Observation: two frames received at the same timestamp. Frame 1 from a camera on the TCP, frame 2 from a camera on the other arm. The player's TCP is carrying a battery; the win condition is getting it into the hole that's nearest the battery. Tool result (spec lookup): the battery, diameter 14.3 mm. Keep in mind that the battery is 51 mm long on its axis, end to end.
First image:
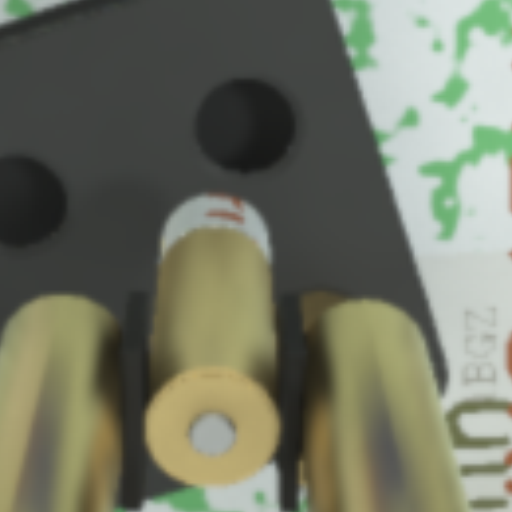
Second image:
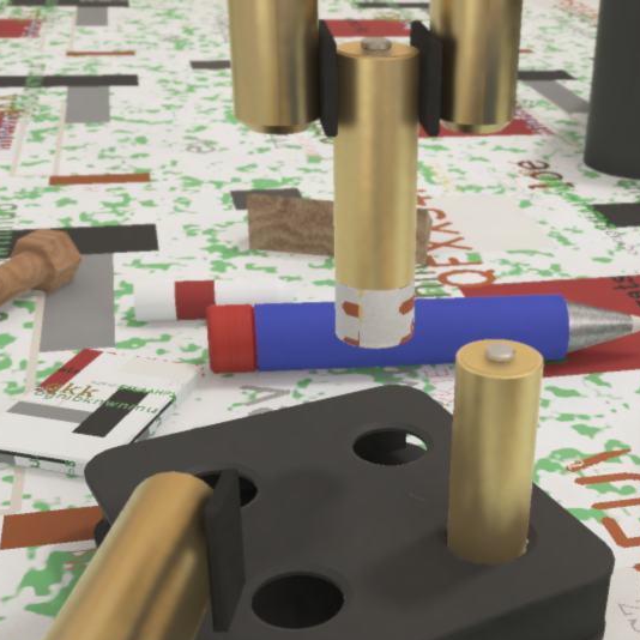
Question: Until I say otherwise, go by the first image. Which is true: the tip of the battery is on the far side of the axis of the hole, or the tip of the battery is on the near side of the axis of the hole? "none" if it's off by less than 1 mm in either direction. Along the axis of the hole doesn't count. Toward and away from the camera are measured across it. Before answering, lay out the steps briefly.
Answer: The first image: leading end at (215, 243), hole at (245, 128)
The second image: leading end at (374, 333), hole at (389, 442)
Let g be the gap along the axis, d the offset away from the first image's camera, and s the offset to the right in the first image
s ≈ -4.4 mm
In the first image it looks 15.1 mm out along the axis: 0.31 g + 0.95 d + 0.03 s = 15.1
In the second image it looks 20.1 mm out along the axis: 0.86 g - 0.49 d + 0.09 s = 20.1
Solving: g = 27.8 mm, d = 7.0 mm
Answer: far side
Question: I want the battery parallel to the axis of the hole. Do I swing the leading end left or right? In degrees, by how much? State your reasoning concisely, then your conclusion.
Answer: Leading end at (215, 243)
50 mm back along its center line: (212, 430)
If it were straight, that would be at (212, 430)
The difference has a component of 0.0 px right
At about 9.67 px/mm, that's 0.0 / 9.67 = 0.0 mm
Its rear end leans asin(0.0 / 50) = 0° that way
Answer: 0°
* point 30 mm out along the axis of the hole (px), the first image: (247, 201)
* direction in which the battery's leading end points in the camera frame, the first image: [-0.01, -0.41, 0.91]
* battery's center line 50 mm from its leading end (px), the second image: (376, 48)
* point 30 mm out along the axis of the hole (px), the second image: (391, 305)
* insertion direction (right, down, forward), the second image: [-0.05, 0.86, 0.51]
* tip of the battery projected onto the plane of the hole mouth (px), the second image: (373, 461)
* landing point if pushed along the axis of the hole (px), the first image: (216, 172)
